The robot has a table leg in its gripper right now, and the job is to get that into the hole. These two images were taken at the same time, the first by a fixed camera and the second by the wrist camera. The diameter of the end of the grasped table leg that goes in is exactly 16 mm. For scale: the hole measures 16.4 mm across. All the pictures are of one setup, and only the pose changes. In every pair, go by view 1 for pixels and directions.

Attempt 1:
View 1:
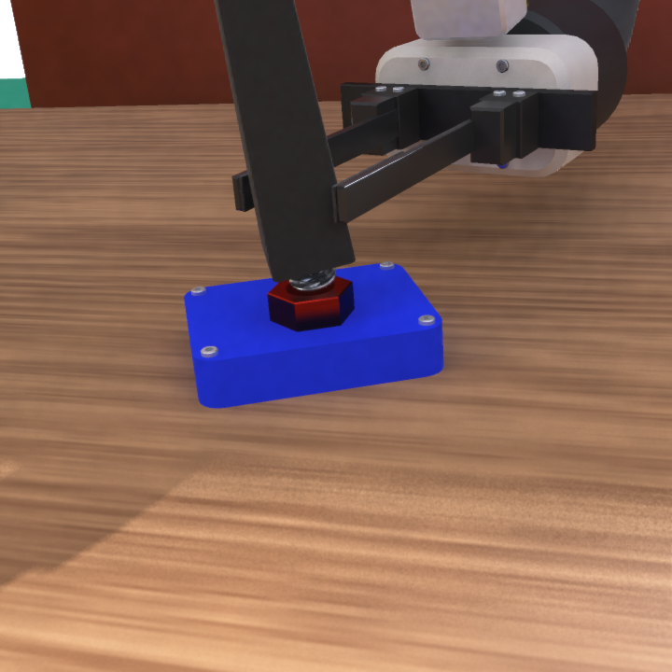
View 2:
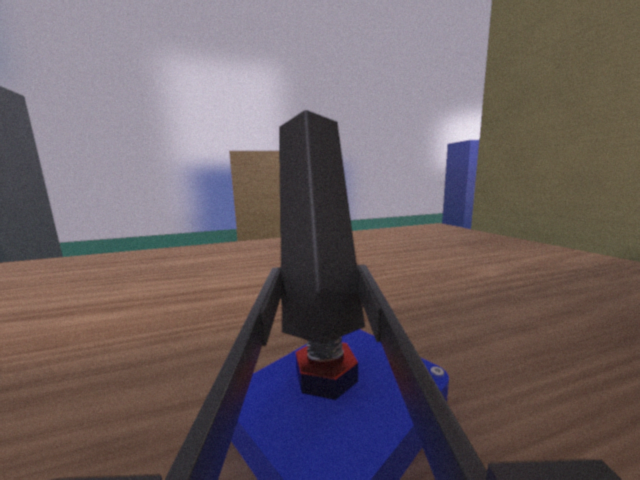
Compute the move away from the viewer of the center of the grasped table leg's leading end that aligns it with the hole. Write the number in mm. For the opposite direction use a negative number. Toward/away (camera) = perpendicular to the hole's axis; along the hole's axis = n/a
-1.4

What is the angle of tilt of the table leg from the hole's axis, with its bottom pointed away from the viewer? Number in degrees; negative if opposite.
13

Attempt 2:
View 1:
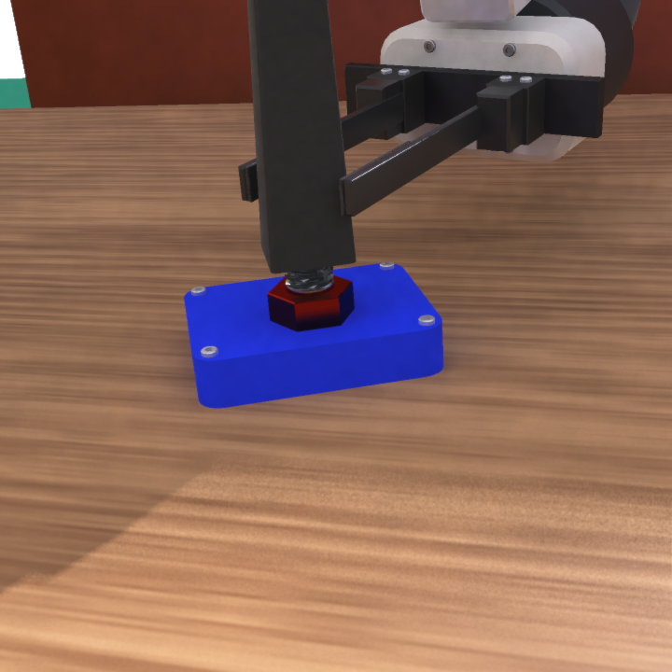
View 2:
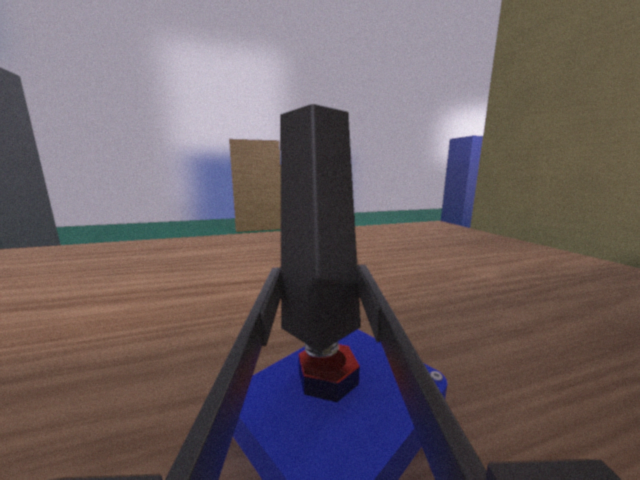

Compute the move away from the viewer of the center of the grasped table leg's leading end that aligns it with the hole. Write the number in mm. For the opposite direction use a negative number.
4.9

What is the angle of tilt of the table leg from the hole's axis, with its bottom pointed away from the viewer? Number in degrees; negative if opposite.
2

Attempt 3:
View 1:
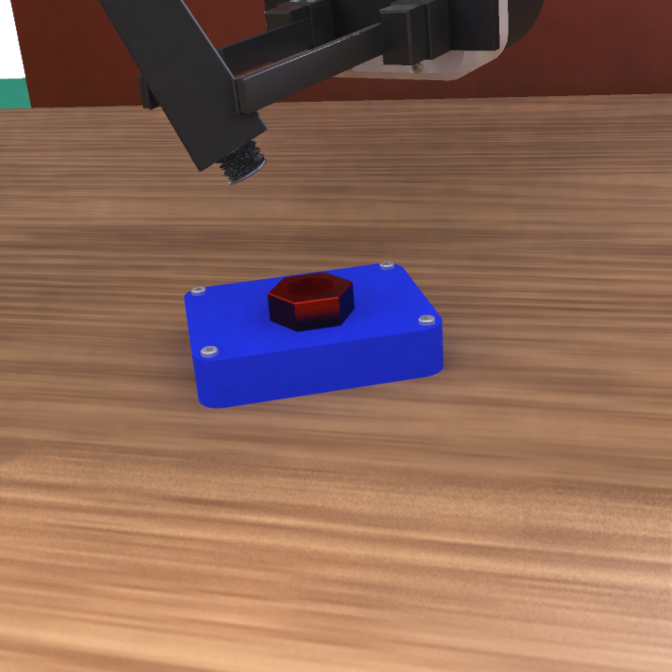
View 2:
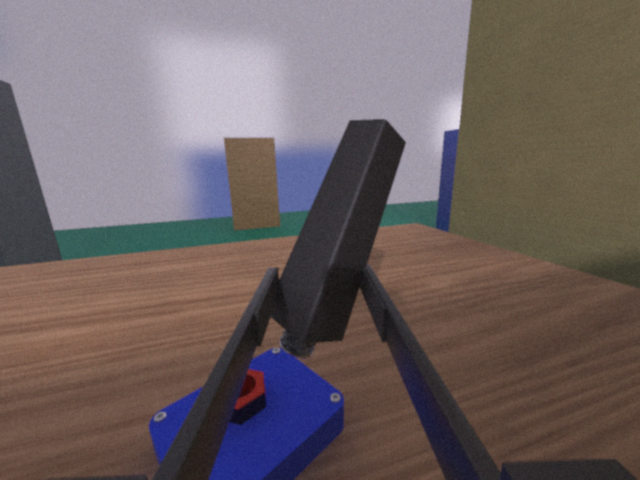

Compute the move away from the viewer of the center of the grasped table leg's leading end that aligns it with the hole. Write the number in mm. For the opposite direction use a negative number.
-30.3

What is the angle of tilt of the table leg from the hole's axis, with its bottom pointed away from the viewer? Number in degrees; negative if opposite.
-3

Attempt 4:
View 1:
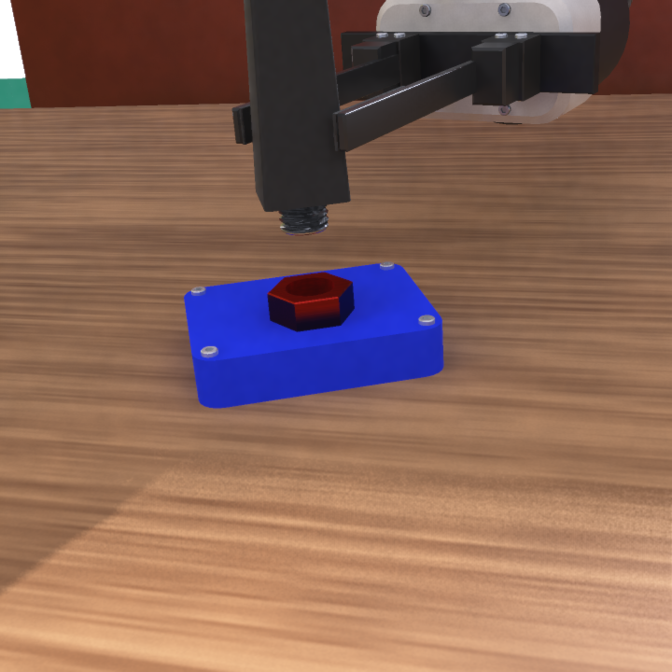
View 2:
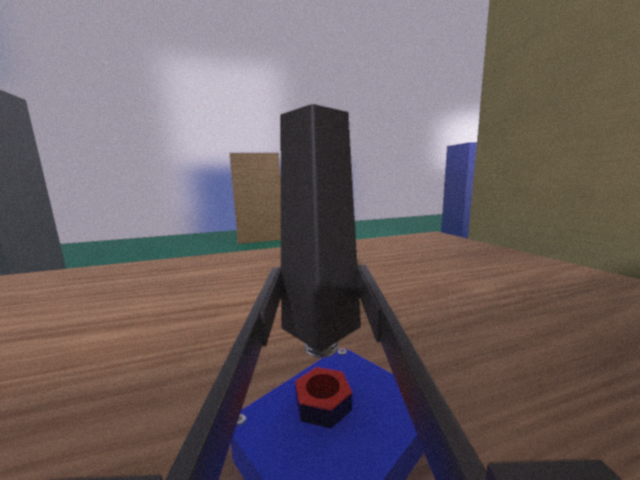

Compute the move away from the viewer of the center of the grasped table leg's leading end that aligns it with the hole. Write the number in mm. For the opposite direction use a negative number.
0.0

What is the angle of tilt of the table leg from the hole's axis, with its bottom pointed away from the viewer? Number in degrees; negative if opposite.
0
